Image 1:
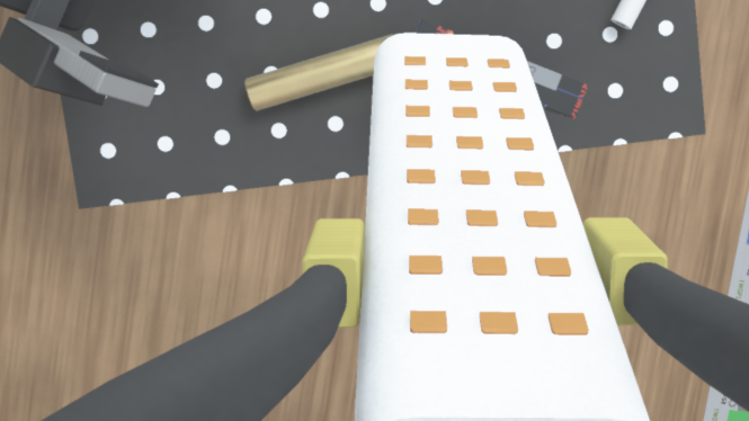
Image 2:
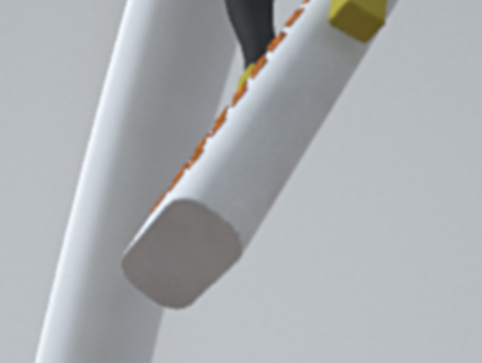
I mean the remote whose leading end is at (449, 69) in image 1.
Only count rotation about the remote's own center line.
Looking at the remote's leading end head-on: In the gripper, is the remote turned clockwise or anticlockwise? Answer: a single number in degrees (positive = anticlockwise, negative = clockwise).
2
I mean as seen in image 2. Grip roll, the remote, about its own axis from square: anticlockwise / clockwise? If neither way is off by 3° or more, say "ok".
ok
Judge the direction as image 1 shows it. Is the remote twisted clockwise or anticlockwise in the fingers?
clockwise
